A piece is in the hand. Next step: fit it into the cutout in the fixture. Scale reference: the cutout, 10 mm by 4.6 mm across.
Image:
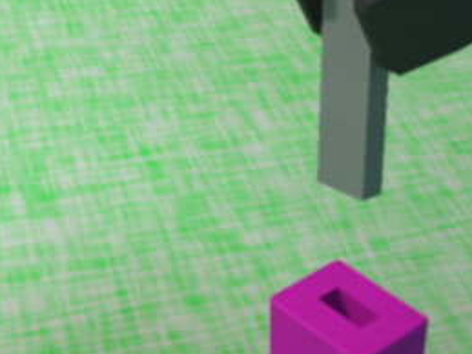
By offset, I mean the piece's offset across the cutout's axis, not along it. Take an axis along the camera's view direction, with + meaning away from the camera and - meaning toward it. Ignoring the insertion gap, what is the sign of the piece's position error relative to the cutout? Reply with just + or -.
+

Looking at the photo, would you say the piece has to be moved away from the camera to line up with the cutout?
No

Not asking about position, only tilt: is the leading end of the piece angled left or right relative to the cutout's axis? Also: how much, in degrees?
Right, 1°

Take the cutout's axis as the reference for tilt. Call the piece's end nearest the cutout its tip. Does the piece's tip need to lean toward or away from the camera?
It needs to lean away from the camera.

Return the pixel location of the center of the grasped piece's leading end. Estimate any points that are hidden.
x=349, y=187

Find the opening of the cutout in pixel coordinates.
x=348, y=307

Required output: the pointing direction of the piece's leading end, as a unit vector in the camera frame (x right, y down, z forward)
[-0.05, 0.88, 0.47]

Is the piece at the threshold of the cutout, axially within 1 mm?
No

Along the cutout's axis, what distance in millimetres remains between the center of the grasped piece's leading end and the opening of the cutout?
22.7 mm

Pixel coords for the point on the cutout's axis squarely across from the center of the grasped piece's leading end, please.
x=356, y=192
